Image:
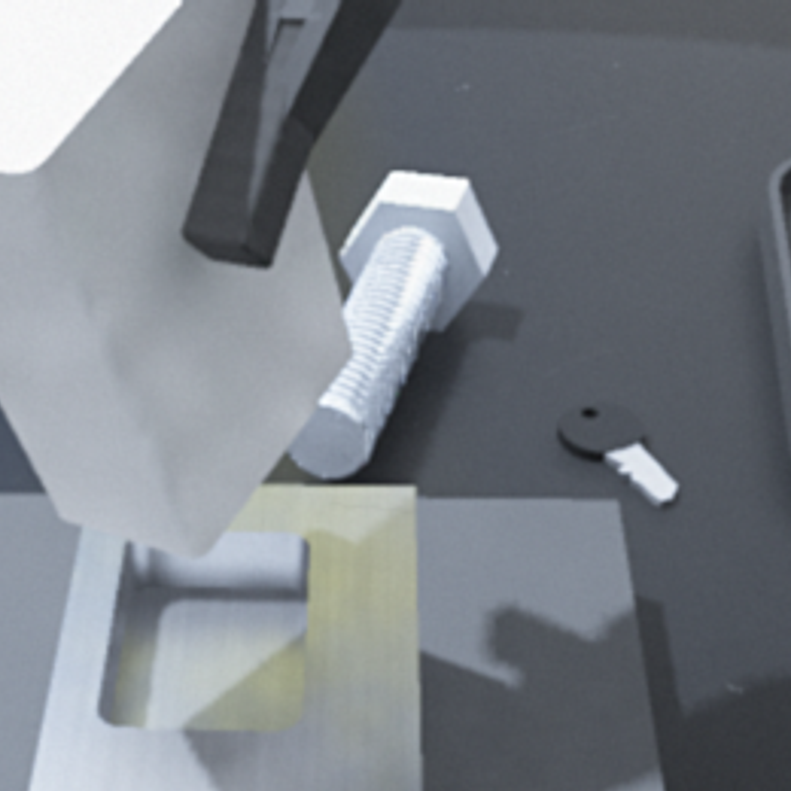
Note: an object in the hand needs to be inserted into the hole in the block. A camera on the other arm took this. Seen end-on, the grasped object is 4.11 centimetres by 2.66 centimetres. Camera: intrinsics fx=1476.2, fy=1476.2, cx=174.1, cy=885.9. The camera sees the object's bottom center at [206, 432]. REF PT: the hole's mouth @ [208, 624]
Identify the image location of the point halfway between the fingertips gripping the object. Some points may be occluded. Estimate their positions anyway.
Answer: [105, 233]
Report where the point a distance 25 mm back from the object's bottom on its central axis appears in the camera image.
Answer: [148, 286]
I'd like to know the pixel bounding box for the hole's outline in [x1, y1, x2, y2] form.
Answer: [93, 531, 311, 732]
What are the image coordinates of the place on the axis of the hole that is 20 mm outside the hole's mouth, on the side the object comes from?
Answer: [203, 516]
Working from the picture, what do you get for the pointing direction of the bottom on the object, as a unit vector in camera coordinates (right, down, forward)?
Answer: [0.31, 0.49, 0.81]
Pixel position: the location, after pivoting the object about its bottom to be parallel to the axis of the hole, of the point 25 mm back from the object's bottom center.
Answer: [199, 263]
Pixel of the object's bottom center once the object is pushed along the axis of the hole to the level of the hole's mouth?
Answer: [213, 585]
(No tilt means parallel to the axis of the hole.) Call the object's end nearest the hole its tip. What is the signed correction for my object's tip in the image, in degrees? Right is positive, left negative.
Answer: -15°
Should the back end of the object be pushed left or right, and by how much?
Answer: Right, 15°
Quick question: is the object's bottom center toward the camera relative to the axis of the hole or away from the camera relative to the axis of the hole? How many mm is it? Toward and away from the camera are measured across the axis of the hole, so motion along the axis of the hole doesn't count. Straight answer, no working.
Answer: 9.1 mm away
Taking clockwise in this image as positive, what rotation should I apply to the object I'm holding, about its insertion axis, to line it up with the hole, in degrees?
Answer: -31°
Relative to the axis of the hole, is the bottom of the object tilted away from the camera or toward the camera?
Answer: Away
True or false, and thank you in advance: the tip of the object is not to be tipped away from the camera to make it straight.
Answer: True
